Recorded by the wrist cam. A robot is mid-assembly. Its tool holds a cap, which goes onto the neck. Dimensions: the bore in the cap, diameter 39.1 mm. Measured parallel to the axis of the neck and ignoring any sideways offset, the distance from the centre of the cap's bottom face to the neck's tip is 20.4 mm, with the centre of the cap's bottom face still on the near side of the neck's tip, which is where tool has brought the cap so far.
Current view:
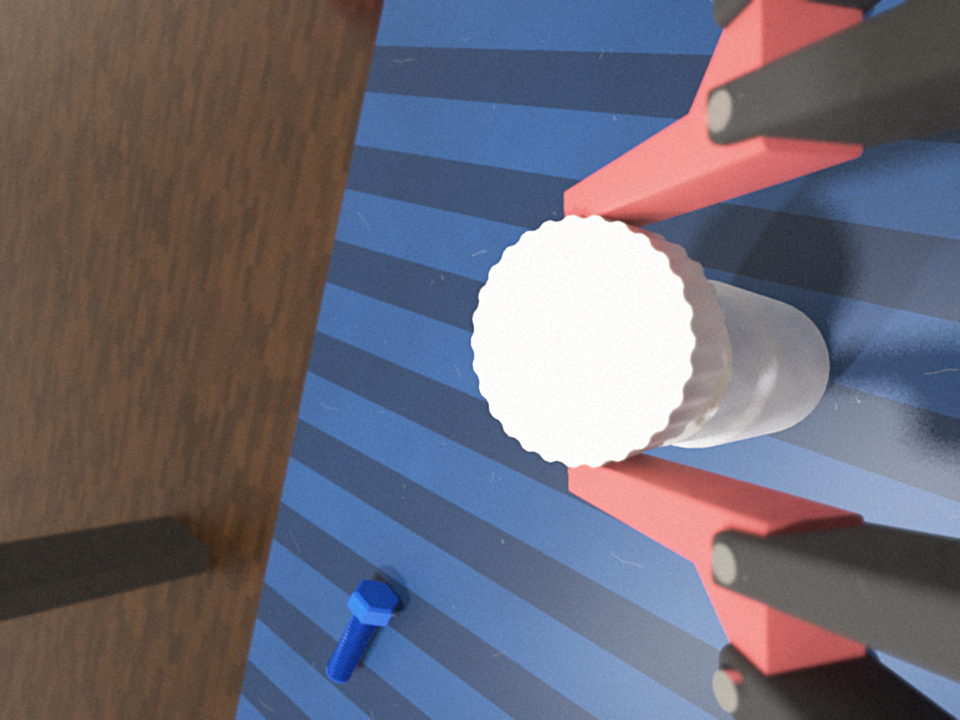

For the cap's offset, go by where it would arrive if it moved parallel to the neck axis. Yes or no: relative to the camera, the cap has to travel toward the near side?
No
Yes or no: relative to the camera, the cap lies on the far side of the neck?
No
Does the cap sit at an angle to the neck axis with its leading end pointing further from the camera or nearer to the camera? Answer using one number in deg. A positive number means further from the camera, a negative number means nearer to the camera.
1.1
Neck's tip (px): (643, 360)
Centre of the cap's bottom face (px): (613, 341)
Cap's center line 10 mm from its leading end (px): (588, 341)
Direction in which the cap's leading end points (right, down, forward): [0.60, -0.03, 0.80]
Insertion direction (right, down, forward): [0.61, 0.02, 0.79]
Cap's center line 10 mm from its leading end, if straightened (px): (587, 338)
